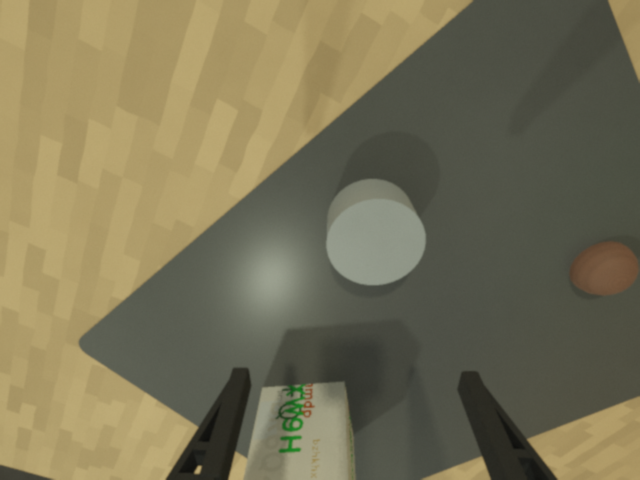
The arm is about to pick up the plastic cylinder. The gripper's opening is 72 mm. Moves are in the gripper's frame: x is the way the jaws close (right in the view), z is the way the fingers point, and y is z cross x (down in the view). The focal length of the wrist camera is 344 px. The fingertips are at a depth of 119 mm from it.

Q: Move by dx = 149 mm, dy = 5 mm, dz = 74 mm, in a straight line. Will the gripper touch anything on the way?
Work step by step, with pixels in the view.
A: Path of the gripper's tip: (353, 378) to (628, 273)
Height above the table: 82 mm to 8 mm
Nothing is in the way.
Answer: No

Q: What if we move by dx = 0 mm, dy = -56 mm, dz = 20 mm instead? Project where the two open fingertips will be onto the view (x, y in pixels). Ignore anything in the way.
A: (244, 205) and (469, 205)

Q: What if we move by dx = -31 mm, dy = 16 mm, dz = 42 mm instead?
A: (209, 327) and (358, 329)
